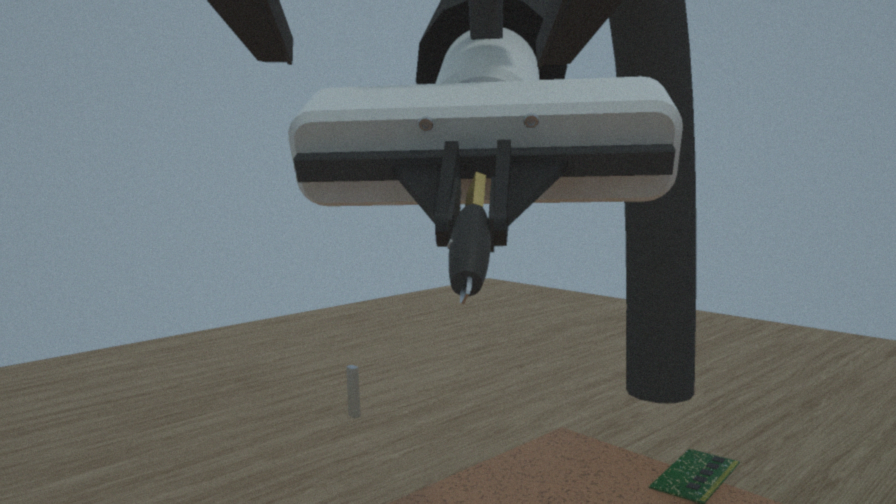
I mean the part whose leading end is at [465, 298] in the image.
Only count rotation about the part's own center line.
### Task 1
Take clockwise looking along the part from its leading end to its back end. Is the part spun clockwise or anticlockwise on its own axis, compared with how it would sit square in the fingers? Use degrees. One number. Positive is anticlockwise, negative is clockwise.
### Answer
-24
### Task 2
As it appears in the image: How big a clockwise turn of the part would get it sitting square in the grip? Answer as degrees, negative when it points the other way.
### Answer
-24
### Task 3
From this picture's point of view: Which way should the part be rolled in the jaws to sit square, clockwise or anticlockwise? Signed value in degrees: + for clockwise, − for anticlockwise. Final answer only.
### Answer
-24
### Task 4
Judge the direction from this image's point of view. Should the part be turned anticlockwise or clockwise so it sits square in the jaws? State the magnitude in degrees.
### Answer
anticlockwise, 24 deg
